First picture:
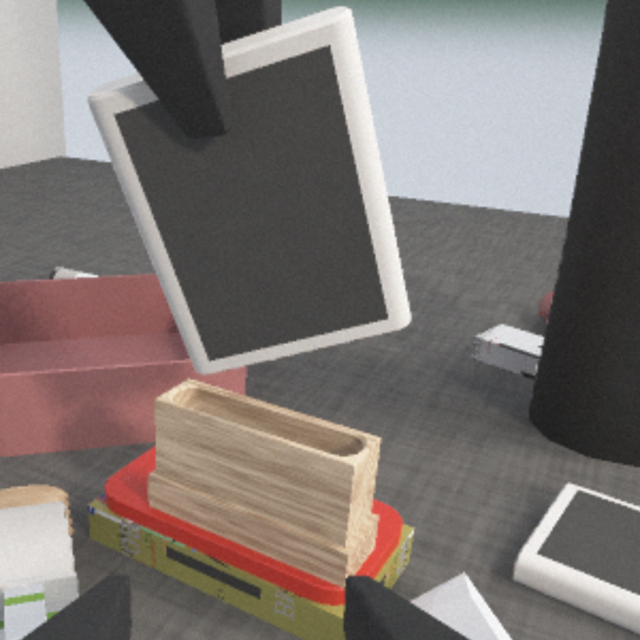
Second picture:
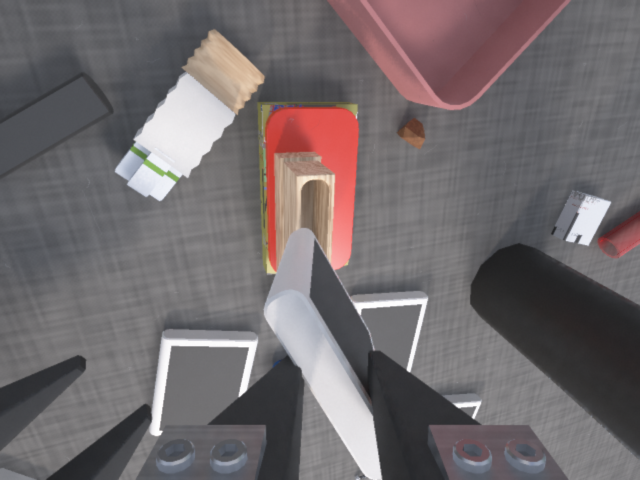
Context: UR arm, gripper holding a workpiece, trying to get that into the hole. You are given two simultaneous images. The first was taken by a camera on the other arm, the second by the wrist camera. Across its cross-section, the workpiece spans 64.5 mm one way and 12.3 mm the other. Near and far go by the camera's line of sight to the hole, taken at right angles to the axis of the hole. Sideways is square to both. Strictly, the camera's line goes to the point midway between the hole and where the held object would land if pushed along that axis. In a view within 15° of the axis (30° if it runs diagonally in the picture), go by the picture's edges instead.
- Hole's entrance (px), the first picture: (263, 417)
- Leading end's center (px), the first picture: (299, 343)
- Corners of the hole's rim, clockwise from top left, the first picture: (165, 397), (190, 382), (370, 437), (350, 458)
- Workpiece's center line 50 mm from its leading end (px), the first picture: (252, 185)
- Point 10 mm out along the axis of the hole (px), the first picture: (264, 388)
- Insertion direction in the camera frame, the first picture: [-0.02, 0.90, 0.44]
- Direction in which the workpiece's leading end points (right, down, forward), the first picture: [0.31, 0.78, 0.55]
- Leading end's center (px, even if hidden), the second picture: (330, 288)
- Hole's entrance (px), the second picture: (314, 243)
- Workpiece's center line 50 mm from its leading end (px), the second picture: (333, 336)
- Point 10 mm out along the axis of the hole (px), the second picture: (320, 250)
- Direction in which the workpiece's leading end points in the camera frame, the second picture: [0.00, -0.23, 0.97]
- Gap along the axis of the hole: 28.3 mm
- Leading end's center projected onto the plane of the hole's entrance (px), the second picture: (313, 262)
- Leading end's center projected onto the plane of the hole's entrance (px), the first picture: (293, 427)
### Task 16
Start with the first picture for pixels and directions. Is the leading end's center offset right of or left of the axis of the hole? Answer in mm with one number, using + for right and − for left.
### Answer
9.8
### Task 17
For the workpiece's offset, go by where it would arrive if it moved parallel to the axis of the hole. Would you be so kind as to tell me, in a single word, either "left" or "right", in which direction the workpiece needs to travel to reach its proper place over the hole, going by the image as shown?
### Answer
left
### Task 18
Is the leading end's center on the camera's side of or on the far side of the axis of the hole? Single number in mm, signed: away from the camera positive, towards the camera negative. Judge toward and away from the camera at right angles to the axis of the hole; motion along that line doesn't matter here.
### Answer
-5.5
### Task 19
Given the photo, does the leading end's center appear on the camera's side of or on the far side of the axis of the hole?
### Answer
Camera's side
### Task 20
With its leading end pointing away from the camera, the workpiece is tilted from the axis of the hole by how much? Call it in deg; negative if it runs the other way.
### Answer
11.0
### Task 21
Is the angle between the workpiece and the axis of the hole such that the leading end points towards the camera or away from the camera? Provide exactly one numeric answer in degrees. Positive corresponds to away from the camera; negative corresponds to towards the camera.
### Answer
11.0
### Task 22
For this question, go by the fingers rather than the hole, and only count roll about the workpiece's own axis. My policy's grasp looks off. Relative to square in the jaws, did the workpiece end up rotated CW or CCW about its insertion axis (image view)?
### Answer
CCW
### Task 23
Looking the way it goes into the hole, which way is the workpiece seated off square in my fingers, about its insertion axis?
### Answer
Counterclockwise
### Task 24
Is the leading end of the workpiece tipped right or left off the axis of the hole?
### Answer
Right
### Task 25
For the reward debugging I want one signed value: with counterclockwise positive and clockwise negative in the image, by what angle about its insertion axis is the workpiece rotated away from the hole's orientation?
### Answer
29.1°
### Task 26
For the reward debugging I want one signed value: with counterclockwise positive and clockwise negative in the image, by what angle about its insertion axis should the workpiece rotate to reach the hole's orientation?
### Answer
-29.1°
